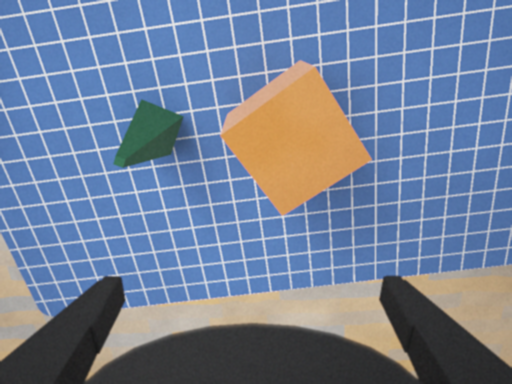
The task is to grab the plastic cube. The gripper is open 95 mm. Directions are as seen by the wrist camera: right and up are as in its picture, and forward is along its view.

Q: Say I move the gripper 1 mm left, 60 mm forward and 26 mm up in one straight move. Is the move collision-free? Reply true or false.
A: true

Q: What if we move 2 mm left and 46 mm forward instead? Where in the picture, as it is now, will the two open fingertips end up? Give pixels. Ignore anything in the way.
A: [155, 262] and [344, 262]

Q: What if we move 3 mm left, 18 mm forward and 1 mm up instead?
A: [132, 273] and [357, 273]

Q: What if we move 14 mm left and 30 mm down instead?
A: [87, 368] and [343, 367]

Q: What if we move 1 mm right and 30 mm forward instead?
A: [151, 270] and [360, 270]

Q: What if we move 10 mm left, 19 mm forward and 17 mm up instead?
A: [119, 236] and [341, 236]

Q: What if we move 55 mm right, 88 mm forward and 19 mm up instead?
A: [266, 218] and [418, 218]

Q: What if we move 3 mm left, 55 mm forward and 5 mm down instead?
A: [158, 268] and [338, 268]

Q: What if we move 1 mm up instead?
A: [124, 284] and [380, 284]
